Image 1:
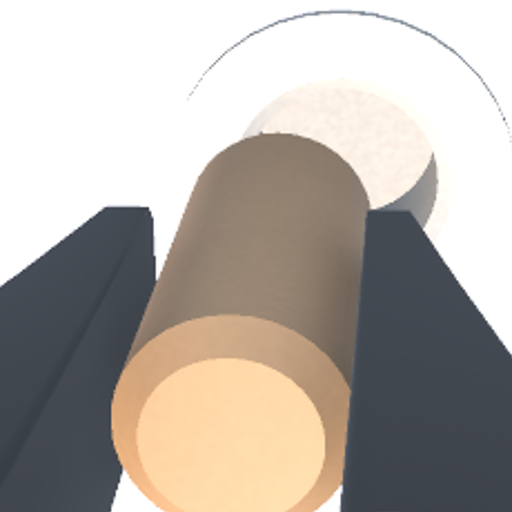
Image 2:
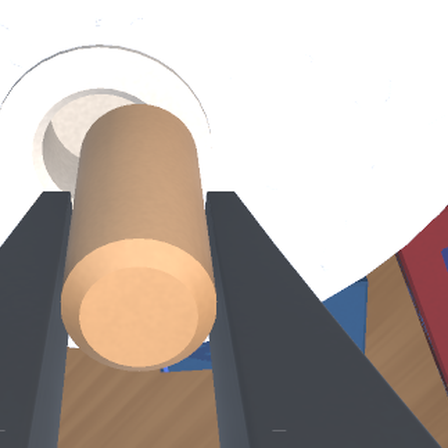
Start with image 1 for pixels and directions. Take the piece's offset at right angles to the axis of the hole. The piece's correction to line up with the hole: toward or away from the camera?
Toward
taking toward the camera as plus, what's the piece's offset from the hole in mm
-2.4 mm
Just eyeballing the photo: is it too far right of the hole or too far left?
It's too far left.
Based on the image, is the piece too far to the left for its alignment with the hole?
Yes
